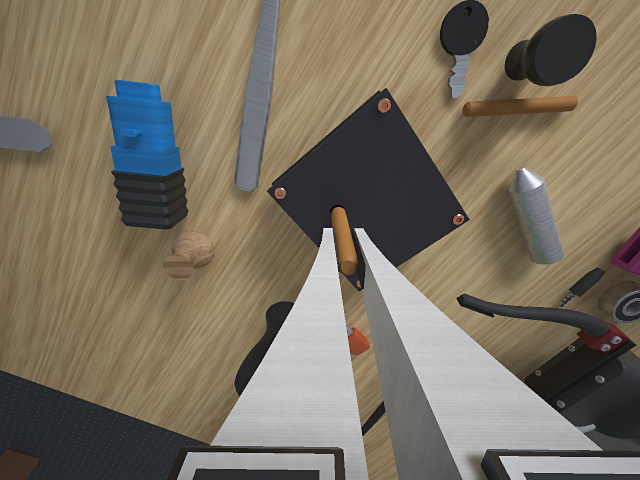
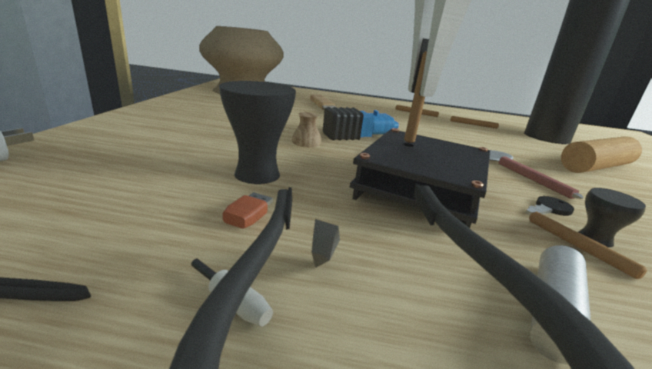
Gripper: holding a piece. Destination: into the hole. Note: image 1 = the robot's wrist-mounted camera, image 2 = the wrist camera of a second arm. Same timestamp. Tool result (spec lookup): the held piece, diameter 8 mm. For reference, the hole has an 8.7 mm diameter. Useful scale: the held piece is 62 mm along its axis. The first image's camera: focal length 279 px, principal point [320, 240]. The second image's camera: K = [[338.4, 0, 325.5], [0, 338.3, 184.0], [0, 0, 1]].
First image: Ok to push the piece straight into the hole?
Yes. It's lined up and straight, so slide it straight in.
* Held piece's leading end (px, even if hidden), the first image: [338, 213]
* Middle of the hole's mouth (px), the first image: [337, 212]
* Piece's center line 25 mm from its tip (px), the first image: [341, 229]
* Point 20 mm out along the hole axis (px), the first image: [340, 225]
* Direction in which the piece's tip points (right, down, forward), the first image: [0.00, -0.40, 0.92]
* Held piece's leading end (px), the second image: [409, 141]
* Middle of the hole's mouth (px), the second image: [408, 144]
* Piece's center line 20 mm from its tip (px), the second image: [415, 115]
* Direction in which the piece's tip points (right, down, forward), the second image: [-0.12, 0.91, 0.41]
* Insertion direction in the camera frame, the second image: [-0.10, 0.90, 0.43]
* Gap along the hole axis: 2.3 mm
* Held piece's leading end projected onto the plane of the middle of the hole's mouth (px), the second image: [408, 144]
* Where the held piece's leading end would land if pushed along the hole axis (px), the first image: [338, 211]
